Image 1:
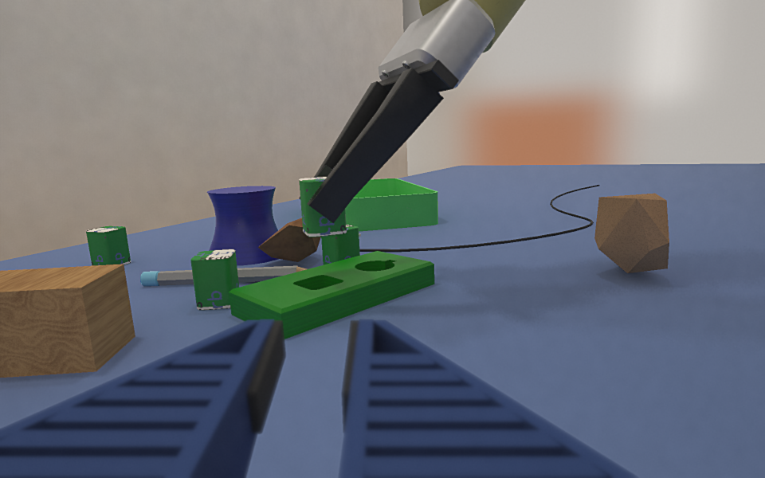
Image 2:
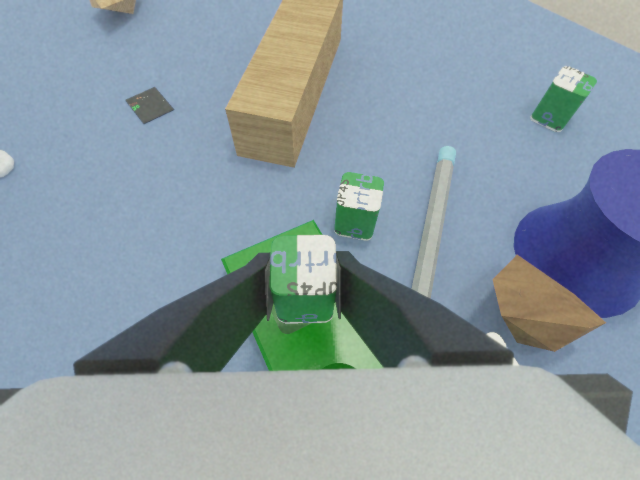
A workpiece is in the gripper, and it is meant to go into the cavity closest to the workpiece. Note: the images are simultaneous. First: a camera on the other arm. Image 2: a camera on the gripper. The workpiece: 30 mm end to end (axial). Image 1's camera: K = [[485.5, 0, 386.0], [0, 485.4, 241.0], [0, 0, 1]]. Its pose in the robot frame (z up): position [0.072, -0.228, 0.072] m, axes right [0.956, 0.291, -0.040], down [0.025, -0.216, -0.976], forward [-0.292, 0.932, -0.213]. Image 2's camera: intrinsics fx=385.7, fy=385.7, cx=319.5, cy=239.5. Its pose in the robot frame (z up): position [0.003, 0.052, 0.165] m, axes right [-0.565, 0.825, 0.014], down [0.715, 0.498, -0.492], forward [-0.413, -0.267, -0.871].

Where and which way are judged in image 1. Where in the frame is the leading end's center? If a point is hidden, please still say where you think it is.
(324, 232)
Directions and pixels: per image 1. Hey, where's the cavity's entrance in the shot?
(318, 282)
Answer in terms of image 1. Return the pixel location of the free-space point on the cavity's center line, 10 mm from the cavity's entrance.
(317, 264)
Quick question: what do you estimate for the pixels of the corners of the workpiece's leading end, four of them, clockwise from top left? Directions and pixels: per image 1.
(302, 231), (338, 227), (347, 233), (309, 237)
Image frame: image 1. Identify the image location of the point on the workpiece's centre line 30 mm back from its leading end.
(320, 179)
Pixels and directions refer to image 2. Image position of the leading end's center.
(305, 296)
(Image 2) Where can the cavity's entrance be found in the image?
(295, 304)
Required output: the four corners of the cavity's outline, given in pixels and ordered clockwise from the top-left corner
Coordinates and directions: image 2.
(263, 294), (306, 275), (328, 315), (283, 337)
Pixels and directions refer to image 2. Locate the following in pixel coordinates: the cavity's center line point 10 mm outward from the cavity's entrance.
(294, 297)
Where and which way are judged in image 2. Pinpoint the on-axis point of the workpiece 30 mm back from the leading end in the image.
(303, 263)
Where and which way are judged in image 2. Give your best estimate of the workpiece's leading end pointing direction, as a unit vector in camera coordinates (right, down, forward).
[-0.01, 0.49, 0.87]
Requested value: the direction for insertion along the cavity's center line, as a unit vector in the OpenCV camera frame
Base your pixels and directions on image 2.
[-0.01, 0.49, 0.87]
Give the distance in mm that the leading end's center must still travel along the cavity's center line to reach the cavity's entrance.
26.9 mm
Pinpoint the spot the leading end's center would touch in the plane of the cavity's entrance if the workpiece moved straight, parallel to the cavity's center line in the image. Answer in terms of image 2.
(306, 317)
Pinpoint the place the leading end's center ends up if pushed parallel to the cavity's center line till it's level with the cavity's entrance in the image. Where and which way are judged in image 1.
(327, 278)
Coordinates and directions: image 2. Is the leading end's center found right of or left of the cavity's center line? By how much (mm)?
right, 4.5 mm
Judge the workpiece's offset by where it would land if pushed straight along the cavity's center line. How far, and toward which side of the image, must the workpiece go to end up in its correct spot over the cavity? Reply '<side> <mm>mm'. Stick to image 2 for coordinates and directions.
left 4.5mm
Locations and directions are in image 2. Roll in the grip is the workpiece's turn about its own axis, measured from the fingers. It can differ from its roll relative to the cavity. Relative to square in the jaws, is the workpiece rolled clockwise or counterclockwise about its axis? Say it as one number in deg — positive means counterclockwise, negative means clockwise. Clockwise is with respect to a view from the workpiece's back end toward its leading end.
0
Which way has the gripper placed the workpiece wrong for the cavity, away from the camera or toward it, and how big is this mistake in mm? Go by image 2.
Toward the camera, 6.8 mm.
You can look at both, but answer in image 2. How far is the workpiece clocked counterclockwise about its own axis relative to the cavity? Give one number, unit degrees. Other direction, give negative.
-26
